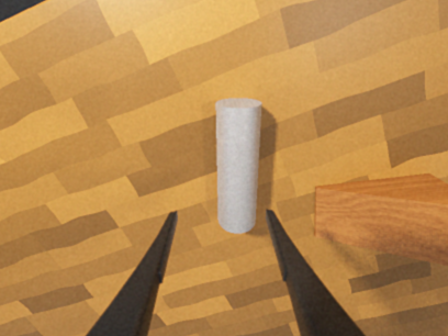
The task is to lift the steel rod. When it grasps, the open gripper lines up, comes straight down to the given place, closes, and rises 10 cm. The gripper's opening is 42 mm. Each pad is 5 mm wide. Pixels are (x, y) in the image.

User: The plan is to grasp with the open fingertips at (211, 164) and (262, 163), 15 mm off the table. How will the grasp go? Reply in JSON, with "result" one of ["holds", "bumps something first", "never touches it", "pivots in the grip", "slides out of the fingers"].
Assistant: {"result": "holds"}
